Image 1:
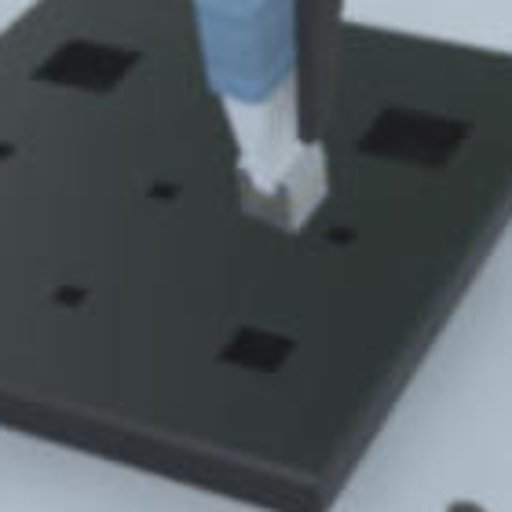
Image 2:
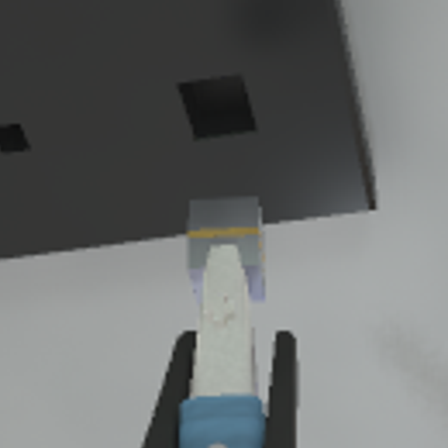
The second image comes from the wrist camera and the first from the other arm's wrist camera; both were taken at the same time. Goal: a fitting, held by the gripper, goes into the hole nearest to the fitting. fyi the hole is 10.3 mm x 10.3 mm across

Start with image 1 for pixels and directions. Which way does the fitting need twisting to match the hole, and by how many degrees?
Counterclockwise, 9°

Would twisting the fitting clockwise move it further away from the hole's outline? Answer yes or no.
Yes

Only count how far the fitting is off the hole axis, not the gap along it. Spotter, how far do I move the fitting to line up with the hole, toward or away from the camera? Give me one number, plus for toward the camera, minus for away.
-1.8 mm

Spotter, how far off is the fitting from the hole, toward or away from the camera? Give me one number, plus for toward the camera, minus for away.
+1.8 mm

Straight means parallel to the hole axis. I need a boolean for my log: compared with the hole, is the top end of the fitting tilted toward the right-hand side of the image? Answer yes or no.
no

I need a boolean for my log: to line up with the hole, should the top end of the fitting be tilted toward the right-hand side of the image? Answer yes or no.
yes

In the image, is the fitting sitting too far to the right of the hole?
Yes

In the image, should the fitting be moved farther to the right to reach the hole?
No

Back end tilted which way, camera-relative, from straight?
Toward the camera.
